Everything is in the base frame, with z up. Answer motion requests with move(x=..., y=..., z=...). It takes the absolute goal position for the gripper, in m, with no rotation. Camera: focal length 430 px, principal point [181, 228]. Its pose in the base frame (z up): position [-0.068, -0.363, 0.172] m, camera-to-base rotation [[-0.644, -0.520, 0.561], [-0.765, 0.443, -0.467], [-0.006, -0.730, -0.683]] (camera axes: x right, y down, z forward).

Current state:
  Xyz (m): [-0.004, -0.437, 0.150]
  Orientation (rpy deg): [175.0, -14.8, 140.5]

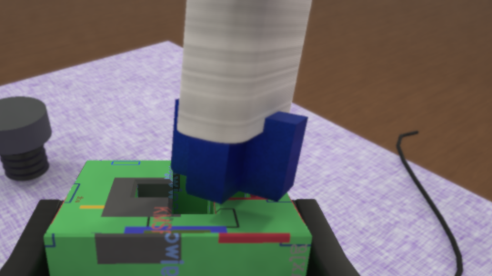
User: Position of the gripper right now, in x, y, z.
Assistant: [-0.004, -0.437, 0.150]

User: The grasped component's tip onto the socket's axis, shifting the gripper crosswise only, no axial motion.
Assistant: move(x=0.009, y=-0.436, z=0.147)
